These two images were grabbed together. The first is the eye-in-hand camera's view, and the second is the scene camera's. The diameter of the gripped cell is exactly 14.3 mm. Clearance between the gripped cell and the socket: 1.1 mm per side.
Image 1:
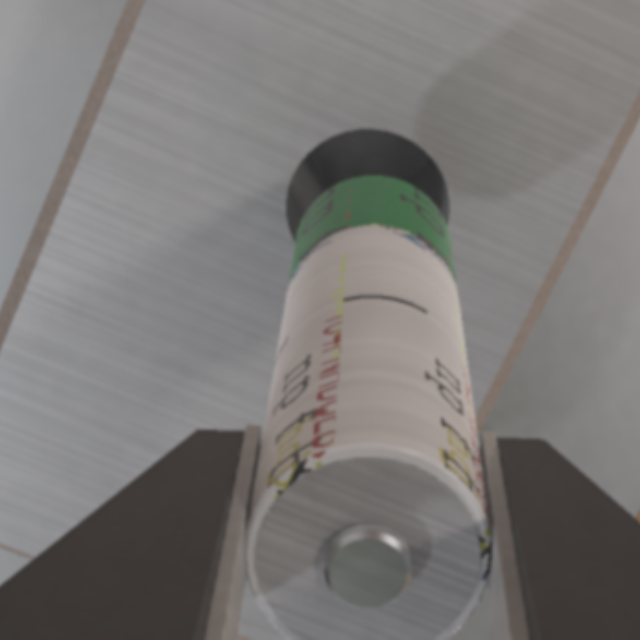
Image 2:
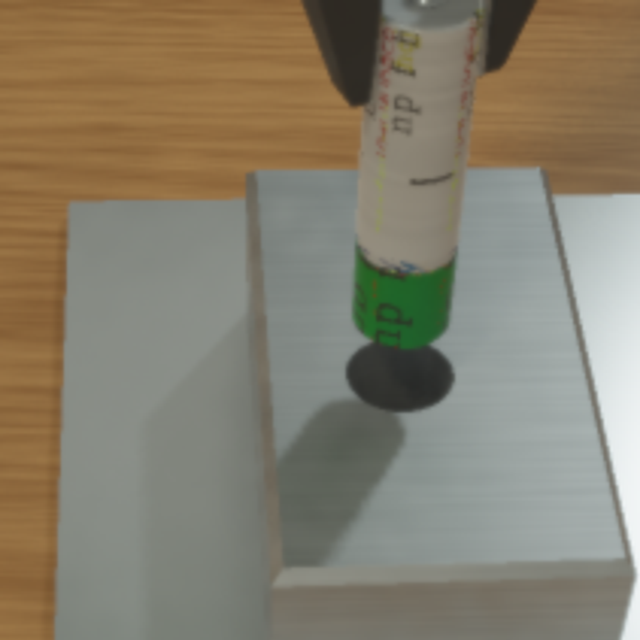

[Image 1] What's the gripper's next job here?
It's lined up and straight, so guide it straight in.
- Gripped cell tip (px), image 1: [373, 248]
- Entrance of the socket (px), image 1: [367, 207]
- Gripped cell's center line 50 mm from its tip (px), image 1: [368, 560]
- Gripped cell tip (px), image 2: [400, 317]
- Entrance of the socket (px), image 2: [400, 374]
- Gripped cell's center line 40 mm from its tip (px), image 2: [420, 70]
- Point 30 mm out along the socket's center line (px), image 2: [413, 208]
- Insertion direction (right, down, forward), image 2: [-0.04, 0.60, 0.80]
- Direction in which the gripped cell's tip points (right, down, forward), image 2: [-0.04, 0.60, 0.80]
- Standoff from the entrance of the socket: 11.1 mm
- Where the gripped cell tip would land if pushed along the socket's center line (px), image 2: [396, 375]
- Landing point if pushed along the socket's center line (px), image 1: [374, 208]
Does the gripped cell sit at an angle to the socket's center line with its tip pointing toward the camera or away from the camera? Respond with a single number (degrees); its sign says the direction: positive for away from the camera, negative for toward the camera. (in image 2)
0
